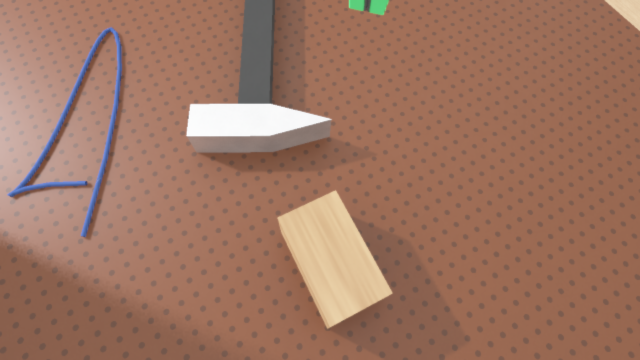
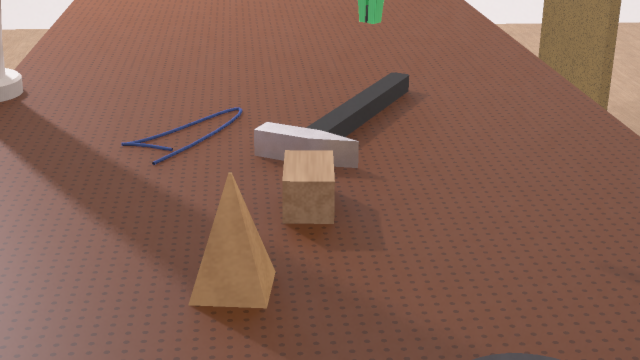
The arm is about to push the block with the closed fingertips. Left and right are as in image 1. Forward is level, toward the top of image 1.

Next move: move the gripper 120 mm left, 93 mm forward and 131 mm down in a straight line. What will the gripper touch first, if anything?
Nothing
